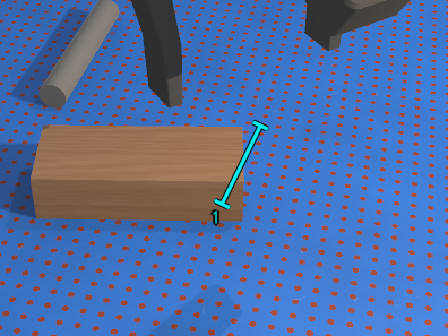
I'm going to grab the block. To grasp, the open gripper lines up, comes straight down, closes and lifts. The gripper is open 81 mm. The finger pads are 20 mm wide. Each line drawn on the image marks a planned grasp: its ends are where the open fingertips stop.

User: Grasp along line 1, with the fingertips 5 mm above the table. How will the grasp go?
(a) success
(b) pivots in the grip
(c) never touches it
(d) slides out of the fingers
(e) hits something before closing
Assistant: e
